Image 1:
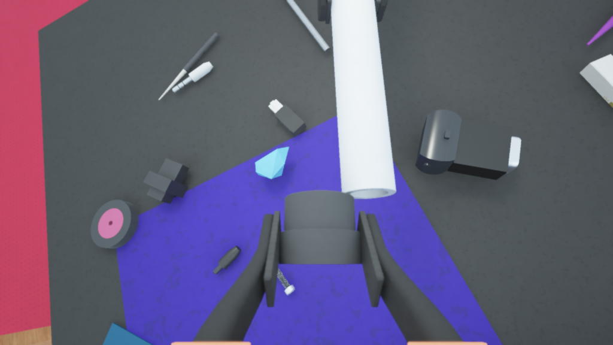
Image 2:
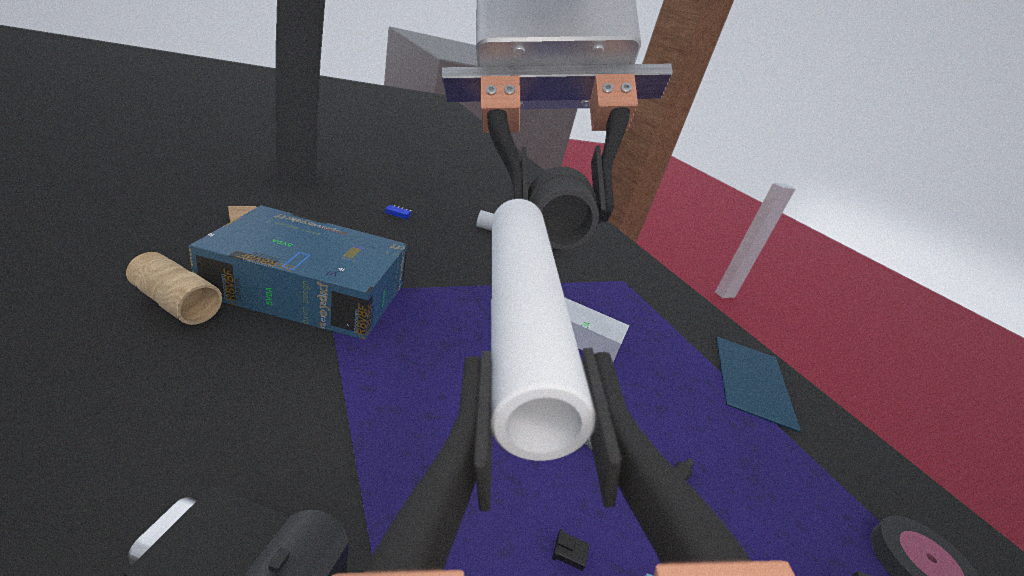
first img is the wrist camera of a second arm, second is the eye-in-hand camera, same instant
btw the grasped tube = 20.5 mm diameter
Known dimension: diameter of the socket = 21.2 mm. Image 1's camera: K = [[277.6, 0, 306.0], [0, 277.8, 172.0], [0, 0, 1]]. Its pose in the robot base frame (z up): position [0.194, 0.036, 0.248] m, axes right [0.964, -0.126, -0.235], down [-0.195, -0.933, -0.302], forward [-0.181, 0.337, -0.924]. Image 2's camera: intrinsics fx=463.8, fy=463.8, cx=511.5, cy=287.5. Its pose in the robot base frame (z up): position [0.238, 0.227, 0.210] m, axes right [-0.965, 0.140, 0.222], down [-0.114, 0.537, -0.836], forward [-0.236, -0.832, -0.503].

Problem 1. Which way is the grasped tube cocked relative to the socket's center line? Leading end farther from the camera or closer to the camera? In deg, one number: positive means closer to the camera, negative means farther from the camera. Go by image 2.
-1
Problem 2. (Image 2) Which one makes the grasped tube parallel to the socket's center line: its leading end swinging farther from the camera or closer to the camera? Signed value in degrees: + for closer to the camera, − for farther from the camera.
1
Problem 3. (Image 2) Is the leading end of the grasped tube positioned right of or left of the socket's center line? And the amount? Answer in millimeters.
19.0 mm left
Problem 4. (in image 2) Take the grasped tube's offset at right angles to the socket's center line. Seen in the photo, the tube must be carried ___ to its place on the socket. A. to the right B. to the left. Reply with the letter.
A
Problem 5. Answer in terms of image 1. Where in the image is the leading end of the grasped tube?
[368, 193]
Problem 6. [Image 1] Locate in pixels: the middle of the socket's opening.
[319, 198]
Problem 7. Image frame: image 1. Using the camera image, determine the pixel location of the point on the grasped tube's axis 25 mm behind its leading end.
[363, 134]
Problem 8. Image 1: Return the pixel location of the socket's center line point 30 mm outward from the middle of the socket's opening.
[318, 127]
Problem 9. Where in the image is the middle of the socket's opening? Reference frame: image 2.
[566, 220]
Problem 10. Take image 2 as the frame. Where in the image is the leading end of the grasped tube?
[517, 223]
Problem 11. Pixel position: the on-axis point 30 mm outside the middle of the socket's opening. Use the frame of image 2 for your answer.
[576, 254]
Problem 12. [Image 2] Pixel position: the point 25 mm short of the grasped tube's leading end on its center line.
[521, 250]
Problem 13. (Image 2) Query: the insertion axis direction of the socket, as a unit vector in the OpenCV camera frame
[-0.01, -0.51, 0.86]
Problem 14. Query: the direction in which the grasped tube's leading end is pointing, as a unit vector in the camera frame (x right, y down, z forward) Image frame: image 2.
[-0.04, -0.49, 0.87]
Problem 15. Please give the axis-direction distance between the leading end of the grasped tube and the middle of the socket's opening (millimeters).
1.8
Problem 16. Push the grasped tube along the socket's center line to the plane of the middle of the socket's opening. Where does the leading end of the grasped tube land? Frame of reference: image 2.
[517, 222]
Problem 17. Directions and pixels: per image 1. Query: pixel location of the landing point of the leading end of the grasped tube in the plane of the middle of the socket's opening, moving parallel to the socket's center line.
[368, 198]
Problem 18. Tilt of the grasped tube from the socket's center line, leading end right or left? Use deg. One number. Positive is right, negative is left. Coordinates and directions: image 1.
1
